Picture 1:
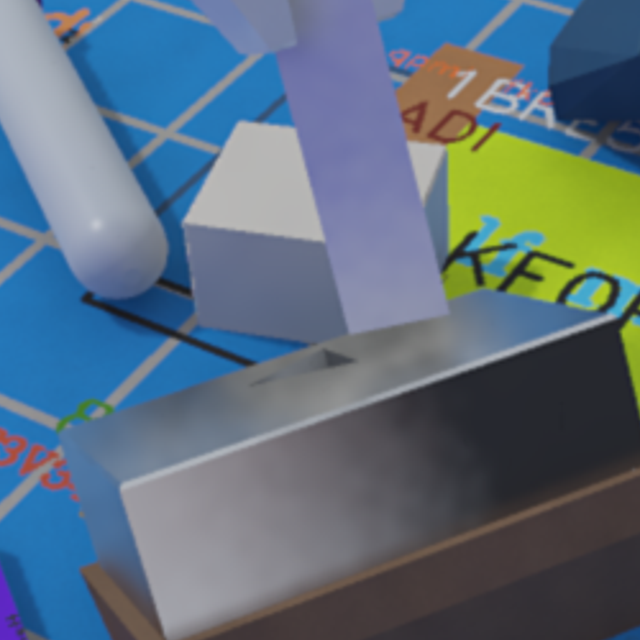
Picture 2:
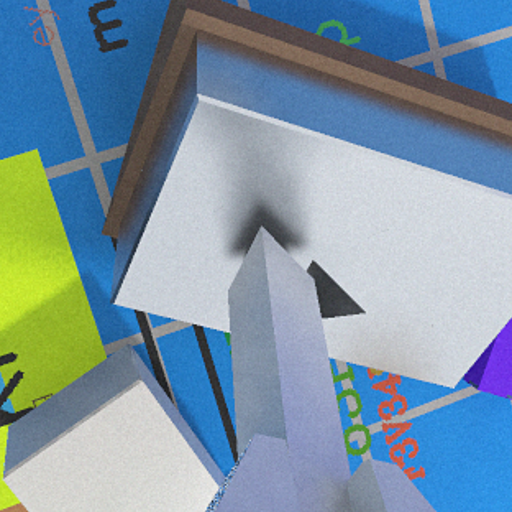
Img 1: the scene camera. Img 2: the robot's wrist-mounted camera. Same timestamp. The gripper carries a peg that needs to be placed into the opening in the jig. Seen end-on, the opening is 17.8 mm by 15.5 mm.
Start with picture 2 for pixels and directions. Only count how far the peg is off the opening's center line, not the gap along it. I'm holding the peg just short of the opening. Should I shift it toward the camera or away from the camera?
I should shift it away from the camera.
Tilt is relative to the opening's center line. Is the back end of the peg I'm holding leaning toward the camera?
Yes.
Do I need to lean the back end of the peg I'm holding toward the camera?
No.
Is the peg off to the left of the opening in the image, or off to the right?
It's off to the left.
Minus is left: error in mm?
-8.2 mm
